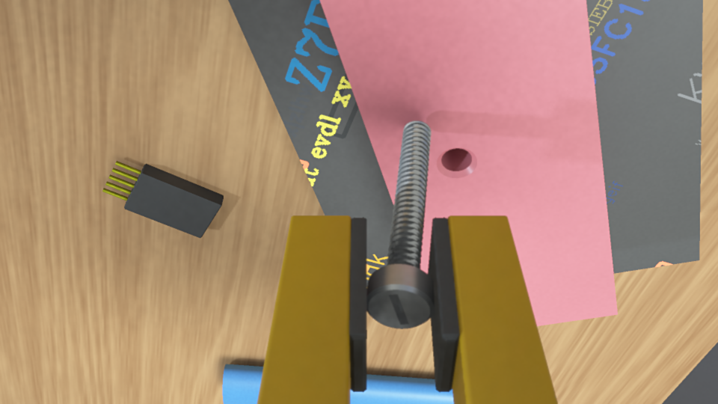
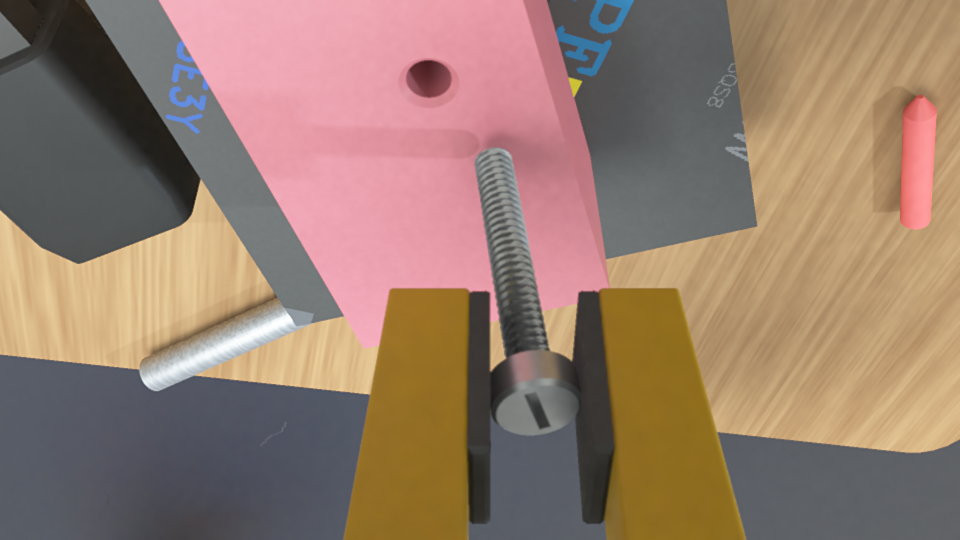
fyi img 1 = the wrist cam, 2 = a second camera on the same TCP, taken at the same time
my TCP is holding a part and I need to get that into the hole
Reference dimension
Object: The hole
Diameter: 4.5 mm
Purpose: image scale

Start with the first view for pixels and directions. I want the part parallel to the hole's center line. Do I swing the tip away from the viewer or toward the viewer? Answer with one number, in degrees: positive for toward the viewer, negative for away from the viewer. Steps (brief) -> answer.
Tip at (417, 130)
30 mm back along its center line: (400, 299)
If it were straight, that would be at (422, 301)
The difference has a component of 2.5 px toward the viewer
At about 5.74 px/mm, that's 2.5 / 5.74 = 0.4 mm
Its rear end leans asin(0.4 / 30) = 1° that way, so its tip points away from the viewer
=> 1

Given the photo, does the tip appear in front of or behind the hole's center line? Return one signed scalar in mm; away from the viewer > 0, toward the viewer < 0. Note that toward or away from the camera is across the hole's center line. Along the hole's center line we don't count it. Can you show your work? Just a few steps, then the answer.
The first view: tip at (417, 130), hole at (456, 163)
The second view: tip at (492, 160), hole at (428, 83)
Let g be the gap along the axis, d the offset away from the first view's camera, and s the offset to the right in the first view
s ≈ -5.3 mm
In the first view it looks -4.9 mm out along the axis: 0.66 g + 0.75 d + 0.03 s = -4.9
In the second view it looks 7.6 mm out along the axis: 0.59 g - 0.8 d + 0.13 s = 7.6
Solving: g = 2.5 mm, d = -8.5 mm
=> -8.5

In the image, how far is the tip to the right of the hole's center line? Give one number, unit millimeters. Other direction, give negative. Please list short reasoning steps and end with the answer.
Tip at (417, 130), hole at (456, 163)
Gap along the axis ≈ 2.5 mm
Pushed straight in, it lands at (417, 119)
Its miss has a component of 37.3 px to the left
Scale that way ≈ 6.99 px/mm
Offset = 37.3 / 6.99 = 5.3 mm
=> -5.3

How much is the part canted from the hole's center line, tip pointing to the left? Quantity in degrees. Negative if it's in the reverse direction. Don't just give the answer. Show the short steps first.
Tip at (417, 130)
30 mm back along its center line: (400, 299)
If it were straight, that would be at (422, 301)
The difference has a component of 22.1 px to the left
At about 9.05 px/mm, that's 22.1 / 9.05 = 2.4 mm
Its rear end leans asin(2.4 / 30) = 5° that way, so its tip points to the right
=> -5

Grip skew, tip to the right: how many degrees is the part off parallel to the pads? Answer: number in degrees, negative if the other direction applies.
6
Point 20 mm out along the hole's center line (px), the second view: (426, 224)
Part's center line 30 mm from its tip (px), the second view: (535, 396)
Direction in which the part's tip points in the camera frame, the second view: [-0.11, -0.72, 0.68]
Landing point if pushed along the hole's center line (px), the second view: (492, 145)
